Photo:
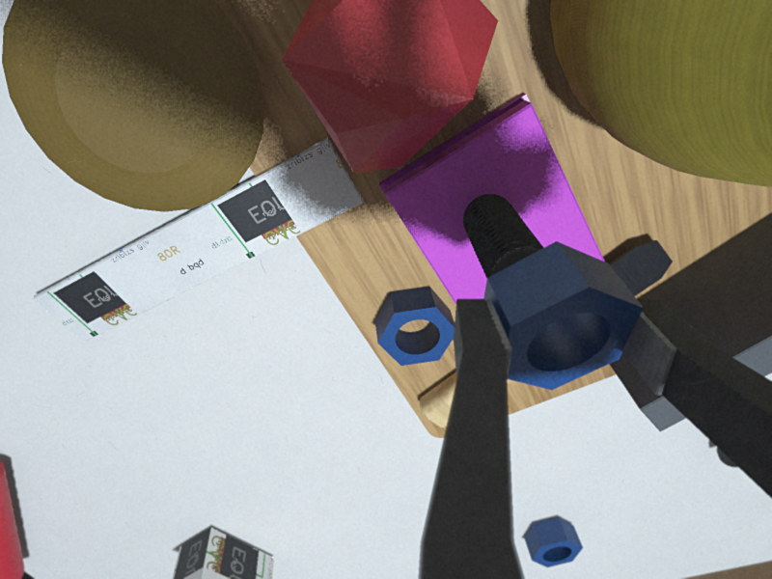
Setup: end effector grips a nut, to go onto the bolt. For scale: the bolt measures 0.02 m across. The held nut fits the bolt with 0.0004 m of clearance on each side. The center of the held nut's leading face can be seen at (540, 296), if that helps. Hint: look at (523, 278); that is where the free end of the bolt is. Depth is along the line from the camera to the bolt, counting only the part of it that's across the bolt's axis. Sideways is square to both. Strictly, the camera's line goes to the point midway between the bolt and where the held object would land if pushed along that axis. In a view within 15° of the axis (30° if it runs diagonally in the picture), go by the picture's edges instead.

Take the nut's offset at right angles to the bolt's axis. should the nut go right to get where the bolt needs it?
no

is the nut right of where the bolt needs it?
yes

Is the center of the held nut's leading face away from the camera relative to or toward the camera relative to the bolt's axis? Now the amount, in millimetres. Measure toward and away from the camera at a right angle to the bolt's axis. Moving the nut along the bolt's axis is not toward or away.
Toward, 2 mm

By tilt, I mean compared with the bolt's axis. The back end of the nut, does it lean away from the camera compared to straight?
Yes

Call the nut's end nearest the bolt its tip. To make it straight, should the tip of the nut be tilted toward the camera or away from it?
The tip should be tilted 17.3° away from the camera.

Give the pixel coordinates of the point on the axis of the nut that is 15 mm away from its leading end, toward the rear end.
(565, 337)

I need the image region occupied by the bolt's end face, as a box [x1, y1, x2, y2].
[493, 249, 554, 304]

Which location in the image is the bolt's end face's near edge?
(509, 254)

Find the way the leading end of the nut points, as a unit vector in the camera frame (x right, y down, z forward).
[-0.16, -0.67, 0.73]

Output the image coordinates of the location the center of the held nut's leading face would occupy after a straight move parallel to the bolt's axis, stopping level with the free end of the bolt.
(524, 271)

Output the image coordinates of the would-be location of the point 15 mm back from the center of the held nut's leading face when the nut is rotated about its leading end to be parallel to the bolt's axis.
(558, 326)
